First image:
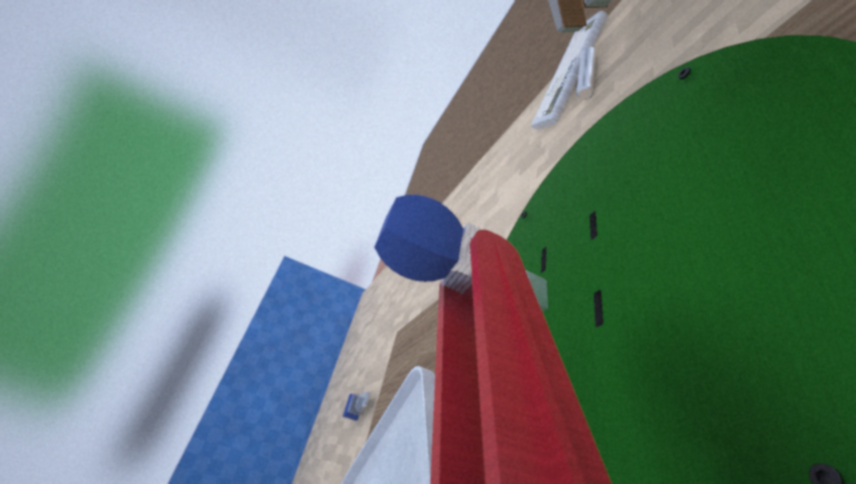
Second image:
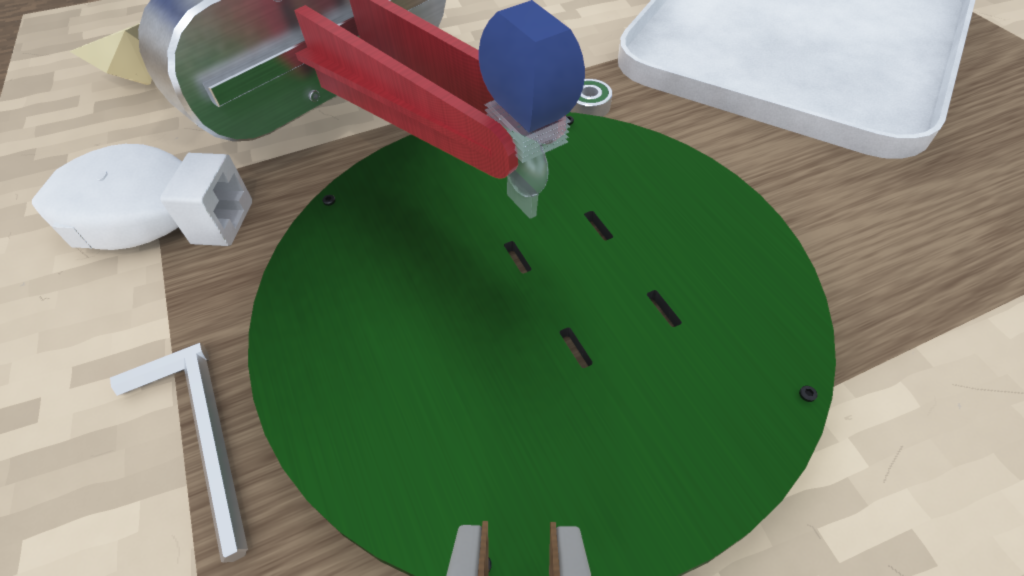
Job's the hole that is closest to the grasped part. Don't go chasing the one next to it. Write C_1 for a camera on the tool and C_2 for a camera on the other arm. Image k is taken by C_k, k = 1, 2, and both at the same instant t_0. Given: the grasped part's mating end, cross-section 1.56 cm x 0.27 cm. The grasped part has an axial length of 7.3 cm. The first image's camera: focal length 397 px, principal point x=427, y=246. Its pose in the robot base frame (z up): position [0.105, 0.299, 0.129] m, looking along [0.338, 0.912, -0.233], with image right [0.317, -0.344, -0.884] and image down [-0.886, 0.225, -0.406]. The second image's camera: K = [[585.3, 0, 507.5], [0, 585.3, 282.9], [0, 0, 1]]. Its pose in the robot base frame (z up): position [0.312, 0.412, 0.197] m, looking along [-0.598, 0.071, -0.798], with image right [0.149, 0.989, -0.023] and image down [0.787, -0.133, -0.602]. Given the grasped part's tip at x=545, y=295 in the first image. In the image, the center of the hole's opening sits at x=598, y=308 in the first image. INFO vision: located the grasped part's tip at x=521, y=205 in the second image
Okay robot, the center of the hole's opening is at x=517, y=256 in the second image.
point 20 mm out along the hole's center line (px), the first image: x=560, y=290
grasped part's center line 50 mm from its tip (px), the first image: x=438, y=246
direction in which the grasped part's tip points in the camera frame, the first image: [0.89, 0.41, 0.18]
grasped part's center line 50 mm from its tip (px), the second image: x=528, y=91
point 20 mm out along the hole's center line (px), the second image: x=516, y=223
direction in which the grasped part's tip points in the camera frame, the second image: [-0.03, 0.59, 0.80]
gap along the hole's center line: 25.0 mm
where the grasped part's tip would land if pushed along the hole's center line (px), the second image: x=521, y=248
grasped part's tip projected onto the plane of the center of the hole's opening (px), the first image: x=592, y=317
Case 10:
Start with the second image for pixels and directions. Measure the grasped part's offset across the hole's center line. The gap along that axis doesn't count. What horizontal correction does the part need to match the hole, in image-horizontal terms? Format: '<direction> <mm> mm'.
left 1.7 mm
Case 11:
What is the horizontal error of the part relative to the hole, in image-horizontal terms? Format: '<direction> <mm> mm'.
right 1.7 mm
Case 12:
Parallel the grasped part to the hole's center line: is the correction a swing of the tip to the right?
yes
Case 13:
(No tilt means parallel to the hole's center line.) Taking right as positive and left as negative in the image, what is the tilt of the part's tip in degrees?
-3°
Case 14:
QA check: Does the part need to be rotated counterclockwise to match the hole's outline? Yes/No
No
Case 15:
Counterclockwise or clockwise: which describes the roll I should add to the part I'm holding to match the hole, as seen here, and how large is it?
Clockwise, 9°.
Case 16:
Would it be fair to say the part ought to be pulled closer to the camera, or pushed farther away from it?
pulled
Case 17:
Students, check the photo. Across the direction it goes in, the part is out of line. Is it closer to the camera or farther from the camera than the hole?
Farther
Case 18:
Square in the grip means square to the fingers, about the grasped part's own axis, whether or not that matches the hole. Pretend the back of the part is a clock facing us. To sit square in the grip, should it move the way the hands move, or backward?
It should move backward, 11°.
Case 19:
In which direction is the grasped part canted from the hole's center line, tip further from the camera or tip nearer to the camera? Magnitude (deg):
further, 1°
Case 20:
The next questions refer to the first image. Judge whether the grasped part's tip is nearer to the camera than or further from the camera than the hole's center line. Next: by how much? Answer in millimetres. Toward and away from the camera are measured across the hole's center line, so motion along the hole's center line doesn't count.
further, 0.7 mm
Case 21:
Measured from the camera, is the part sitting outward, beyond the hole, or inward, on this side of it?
Outward
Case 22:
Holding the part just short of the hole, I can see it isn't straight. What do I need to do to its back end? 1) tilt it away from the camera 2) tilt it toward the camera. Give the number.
2
